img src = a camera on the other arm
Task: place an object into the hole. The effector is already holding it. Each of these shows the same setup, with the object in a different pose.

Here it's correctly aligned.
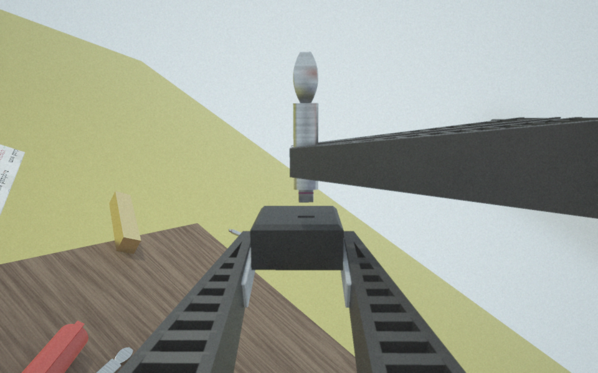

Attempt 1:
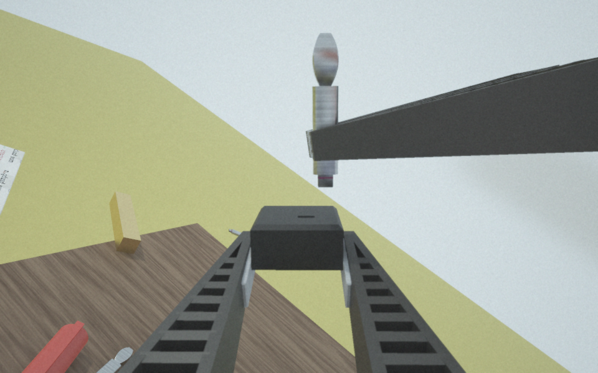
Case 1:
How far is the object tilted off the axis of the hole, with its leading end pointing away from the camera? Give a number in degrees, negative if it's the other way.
2
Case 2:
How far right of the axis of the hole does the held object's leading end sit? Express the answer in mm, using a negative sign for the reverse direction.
7.1
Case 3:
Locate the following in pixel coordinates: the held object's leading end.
(325, 186)
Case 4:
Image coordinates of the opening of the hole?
(306, 216)
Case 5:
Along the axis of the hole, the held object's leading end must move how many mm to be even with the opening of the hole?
11.3 mm

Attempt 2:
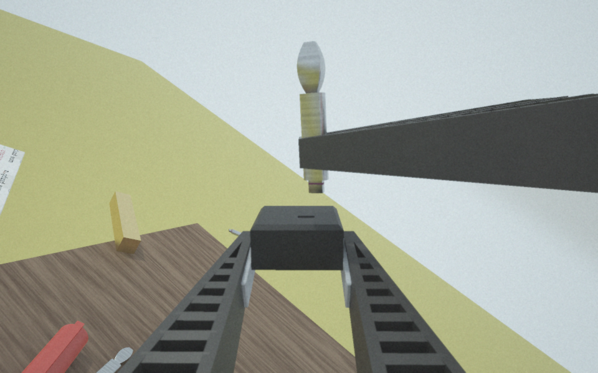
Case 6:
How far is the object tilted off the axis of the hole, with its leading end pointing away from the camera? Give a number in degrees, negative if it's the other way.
0
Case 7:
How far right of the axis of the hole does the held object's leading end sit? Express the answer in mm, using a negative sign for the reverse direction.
3.9
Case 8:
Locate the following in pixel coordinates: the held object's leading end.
(316, 192)
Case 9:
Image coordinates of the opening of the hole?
(306, 216)
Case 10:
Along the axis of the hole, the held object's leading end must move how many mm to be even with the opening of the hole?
9.0 mm

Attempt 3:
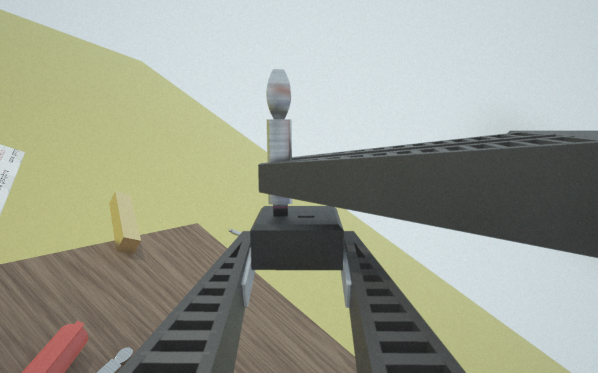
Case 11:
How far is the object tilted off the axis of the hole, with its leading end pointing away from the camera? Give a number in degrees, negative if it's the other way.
0
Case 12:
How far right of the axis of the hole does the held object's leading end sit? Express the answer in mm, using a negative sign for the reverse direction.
-9.5
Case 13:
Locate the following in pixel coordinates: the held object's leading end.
(280, 215)
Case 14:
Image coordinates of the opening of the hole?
(306, 216)
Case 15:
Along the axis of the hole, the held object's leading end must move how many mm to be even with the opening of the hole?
0.1 mm

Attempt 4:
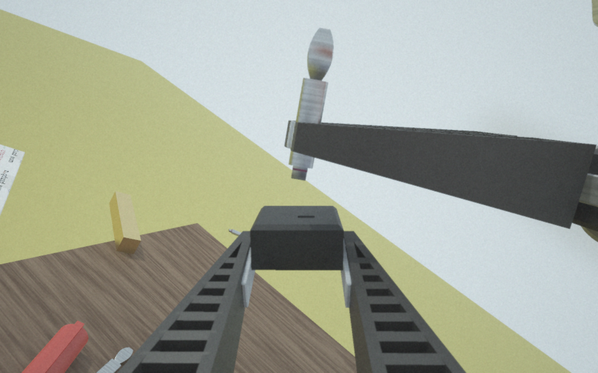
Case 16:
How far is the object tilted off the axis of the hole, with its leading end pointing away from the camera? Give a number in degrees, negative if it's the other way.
0
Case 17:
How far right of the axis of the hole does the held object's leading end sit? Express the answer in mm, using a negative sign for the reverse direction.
-2.8
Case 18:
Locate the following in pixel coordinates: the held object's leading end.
(298, 179)
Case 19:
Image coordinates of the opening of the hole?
(306, 216)
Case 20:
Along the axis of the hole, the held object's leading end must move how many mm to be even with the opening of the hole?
14.0 mm

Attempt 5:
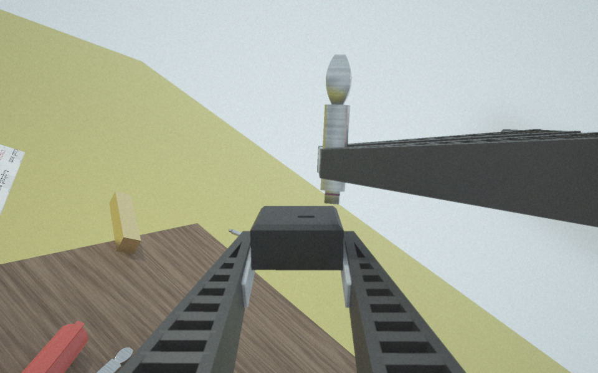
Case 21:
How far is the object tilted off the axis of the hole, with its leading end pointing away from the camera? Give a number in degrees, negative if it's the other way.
-2
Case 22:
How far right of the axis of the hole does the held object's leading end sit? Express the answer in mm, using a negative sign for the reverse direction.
9.5
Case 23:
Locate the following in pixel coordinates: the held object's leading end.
(331, 203)
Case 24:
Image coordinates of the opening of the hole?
(306, 216)
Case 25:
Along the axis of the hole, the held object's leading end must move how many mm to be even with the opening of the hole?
5.0 mm

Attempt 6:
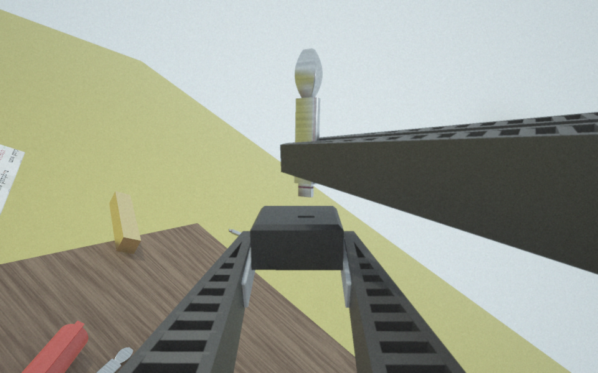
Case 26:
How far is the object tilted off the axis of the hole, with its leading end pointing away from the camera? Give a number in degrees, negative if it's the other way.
-5
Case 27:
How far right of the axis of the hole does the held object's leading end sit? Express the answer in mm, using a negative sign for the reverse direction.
-0.1
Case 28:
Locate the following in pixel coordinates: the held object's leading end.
(305, 196)
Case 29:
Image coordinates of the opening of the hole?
(306, 216)
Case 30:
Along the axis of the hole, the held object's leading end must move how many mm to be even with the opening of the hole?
7.6 mm

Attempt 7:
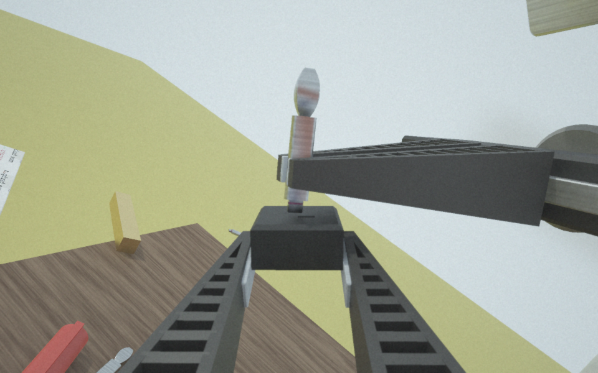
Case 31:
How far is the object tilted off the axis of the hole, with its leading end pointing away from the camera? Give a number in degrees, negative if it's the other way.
-4
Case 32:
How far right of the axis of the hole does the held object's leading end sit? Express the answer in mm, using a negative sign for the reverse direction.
-4.3
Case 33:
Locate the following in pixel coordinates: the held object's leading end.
(294, 212)
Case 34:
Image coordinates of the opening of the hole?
(306, 216)
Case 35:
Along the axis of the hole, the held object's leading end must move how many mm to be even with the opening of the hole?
1.3 mm
